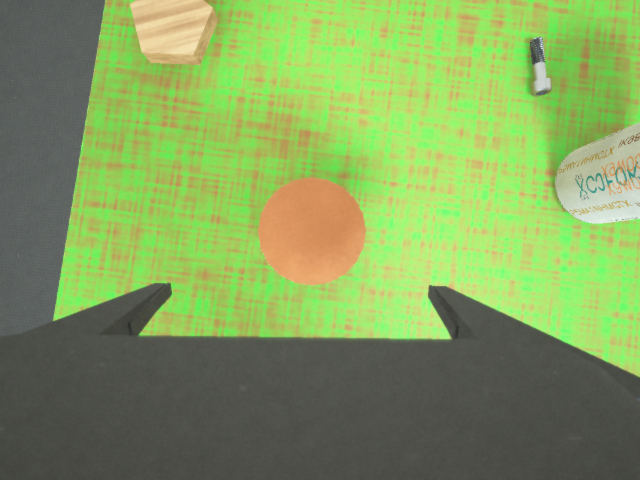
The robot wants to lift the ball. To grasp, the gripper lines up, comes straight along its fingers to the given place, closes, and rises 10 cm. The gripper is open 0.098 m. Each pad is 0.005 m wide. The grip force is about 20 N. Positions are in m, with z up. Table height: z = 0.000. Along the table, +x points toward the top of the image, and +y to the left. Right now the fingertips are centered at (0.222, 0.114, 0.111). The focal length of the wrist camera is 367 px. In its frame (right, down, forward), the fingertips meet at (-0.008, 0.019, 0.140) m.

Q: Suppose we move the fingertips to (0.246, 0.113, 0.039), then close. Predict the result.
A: It's held firmly, and lifts cleanly.

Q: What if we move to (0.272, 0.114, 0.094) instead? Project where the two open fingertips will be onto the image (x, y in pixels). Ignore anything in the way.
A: (190, 169) and (415, 170)

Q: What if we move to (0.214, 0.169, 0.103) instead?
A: (43, 308) and (284, 310)
